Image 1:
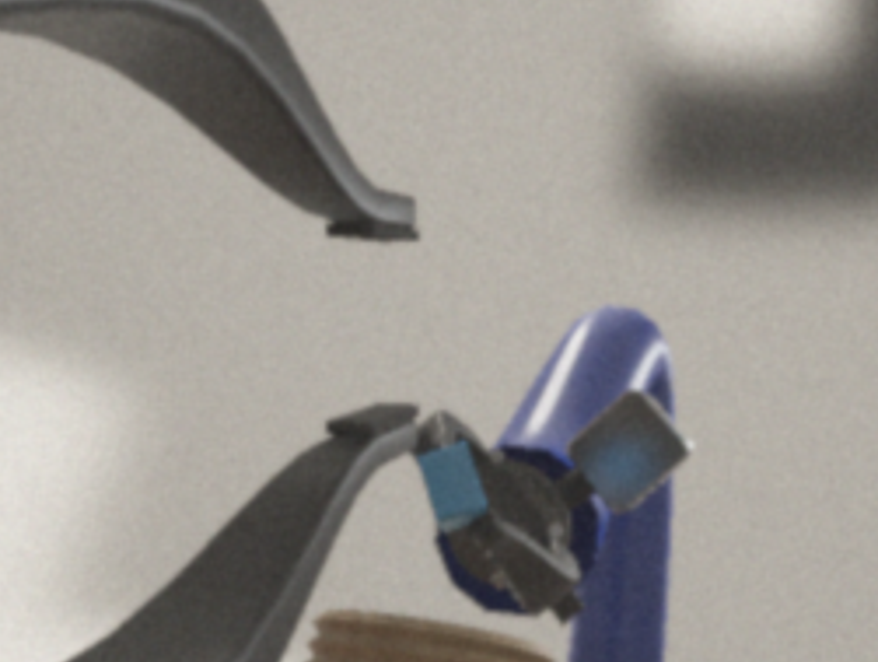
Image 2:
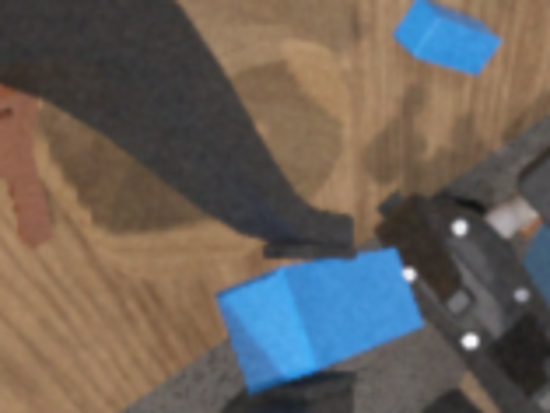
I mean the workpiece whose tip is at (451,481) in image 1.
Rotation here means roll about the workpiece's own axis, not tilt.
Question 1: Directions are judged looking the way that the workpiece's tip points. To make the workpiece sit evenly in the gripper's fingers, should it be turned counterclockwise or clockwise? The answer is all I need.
Clockwise

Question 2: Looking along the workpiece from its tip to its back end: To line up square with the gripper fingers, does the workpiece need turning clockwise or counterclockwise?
Counterclockwise

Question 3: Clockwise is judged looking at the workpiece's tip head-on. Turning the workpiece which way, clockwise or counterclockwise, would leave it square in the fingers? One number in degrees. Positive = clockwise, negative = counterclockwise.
-19

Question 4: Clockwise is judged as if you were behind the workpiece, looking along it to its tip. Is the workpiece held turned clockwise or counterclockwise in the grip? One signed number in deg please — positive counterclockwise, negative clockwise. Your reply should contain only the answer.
+19
